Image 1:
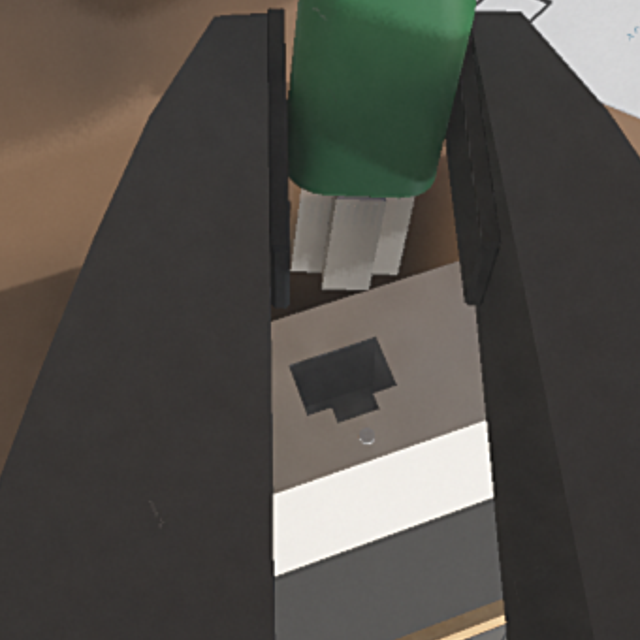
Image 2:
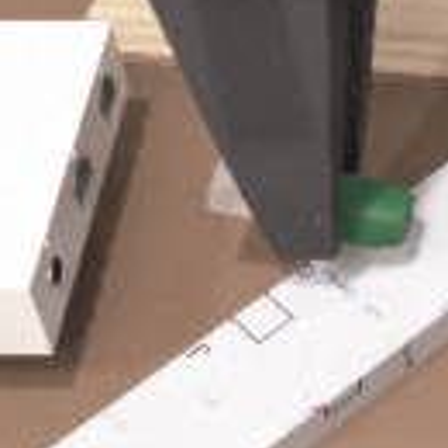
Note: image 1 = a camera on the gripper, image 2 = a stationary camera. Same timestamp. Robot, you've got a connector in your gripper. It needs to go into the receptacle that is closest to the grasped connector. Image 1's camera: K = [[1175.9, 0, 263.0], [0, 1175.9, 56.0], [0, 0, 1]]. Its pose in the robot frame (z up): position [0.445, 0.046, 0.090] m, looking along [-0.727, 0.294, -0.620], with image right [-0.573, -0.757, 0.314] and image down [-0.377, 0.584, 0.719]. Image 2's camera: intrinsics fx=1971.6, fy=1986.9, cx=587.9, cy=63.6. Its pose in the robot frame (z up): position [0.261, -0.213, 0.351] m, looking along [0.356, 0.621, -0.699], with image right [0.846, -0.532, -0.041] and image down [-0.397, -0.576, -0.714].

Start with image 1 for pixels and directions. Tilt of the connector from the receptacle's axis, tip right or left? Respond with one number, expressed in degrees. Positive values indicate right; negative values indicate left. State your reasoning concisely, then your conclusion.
Tip at (342, 250)
30 mm back along its center line: (376, 48)
If it were straight, that would be at (344, 80)
The difference has a component of 32.0 px right
At about 10.84 px/mm, that's 32.0 / 10.84 = 3.0 mm
Its rear end leans asin(3.0 / 30) = 6° that way, so its tip points left
Answer: -6
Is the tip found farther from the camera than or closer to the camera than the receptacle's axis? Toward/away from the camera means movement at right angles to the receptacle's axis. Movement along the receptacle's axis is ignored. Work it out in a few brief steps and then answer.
Image 1: tip at (342, 250), receptacle at (342, 375)
Image 2: tip at (216, 184), receptacle at (83, 181)
Let g be the gap along the axis, d the offset away from image 1's camera, and s the offset to the right in image 1
s ≈ -0.2 mm
In image 1 it looks 13.4 mm out along the axis: 0.42 g + 0.91 d = 13.4
In image 2 it looks 29.0 mm out along the axis: 0.95 g + 0.13 d - 0.27 s = 29.0
Solving: g = 30.4 mm, d = 0.7 mm
Answer: farther
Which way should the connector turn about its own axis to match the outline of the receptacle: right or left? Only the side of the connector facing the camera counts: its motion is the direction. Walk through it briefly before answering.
Across its tip, its midline runs from (290, 248) to (394, 251)
Matched to the receptacle, that would run from (293, 261) to (390, 239)
So it's rolled about 18° left
Answer: right
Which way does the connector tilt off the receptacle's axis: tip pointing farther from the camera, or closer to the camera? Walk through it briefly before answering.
If it were straight, the connector would be seen about 31° from end-on
It's seen about 39° from end-on
Its rear end leans 39 - 31 = 8° farther from the camera, so its tip points closer to the camera
Answer: closer
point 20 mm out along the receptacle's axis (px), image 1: (343, 301)
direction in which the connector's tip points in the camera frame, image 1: [-0.06, 0.74, 0.67]
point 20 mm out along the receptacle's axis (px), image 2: (171, 181)
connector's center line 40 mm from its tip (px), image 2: (390, 216)
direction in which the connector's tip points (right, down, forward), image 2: [-0.98, -0.17, 0.09]
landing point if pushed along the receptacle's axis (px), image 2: (84, 184)
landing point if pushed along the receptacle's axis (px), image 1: (340, 369)
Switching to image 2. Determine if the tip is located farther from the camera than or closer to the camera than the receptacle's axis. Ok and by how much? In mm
farther, 0.6 mm
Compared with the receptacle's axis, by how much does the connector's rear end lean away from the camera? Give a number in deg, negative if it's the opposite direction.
-1
